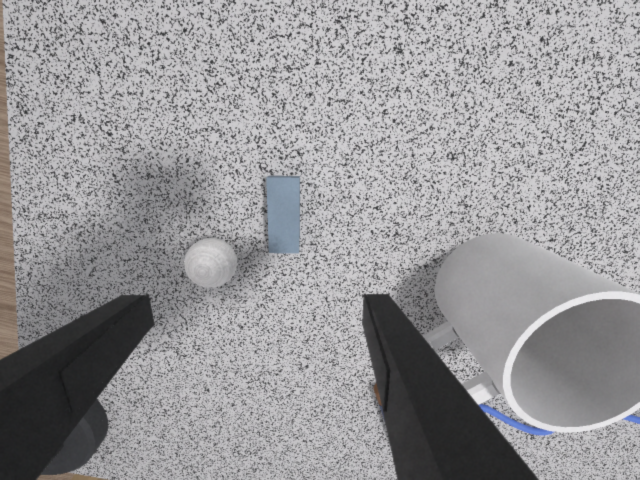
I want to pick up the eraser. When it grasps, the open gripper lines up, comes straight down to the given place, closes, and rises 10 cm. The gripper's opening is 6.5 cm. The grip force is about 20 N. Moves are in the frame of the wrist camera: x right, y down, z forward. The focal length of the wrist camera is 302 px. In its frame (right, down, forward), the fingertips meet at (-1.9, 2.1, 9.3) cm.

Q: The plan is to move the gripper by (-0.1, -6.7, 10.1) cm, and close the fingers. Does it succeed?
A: No
